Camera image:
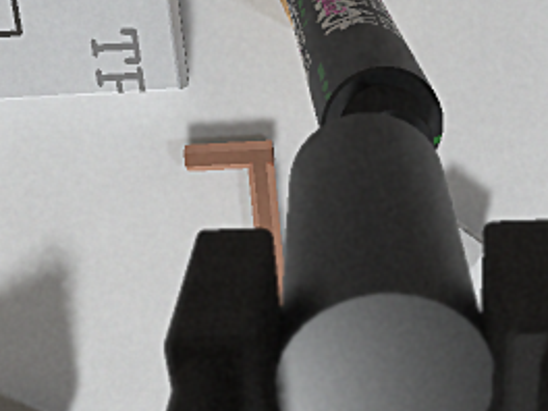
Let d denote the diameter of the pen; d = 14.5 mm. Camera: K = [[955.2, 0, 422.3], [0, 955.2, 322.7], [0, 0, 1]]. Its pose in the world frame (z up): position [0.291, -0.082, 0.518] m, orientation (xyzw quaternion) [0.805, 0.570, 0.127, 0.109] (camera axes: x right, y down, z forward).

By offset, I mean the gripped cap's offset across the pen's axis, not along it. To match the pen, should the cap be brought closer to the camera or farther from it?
Farther
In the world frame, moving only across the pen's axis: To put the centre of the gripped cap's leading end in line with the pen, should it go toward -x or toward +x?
+x
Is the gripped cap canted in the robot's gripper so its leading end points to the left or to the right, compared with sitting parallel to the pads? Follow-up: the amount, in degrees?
2° left
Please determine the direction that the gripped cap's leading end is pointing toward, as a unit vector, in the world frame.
[-0.24, 0.07, -0.97]
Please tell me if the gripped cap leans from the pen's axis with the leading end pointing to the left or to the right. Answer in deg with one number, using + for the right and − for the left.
5
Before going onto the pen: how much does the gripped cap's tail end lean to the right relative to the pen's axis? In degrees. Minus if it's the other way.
-5
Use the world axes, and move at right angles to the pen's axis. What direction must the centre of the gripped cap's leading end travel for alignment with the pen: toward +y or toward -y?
+y
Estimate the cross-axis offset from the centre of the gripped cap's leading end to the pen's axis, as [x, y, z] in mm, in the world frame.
[10.9, 4.8, -3.1]
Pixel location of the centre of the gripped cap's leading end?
(367, 185)
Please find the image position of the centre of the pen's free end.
(399, 167)
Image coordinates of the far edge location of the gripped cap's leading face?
(391, 249)
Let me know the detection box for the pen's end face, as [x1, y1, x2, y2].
[384, 154, 413, 181]
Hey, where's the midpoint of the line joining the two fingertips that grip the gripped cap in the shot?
(381, 321)
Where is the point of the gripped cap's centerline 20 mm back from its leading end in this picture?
(375, 270)
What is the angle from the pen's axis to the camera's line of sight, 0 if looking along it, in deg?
25
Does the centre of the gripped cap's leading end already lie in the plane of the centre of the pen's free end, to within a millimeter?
No
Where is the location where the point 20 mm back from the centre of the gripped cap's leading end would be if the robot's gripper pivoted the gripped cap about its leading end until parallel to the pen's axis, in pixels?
(394, 268)
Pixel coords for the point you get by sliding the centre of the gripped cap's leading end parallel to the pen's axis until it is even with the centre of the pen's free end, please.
(342, 109)
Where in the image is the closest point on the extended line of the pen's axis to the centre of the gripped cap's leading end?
(432, 250)
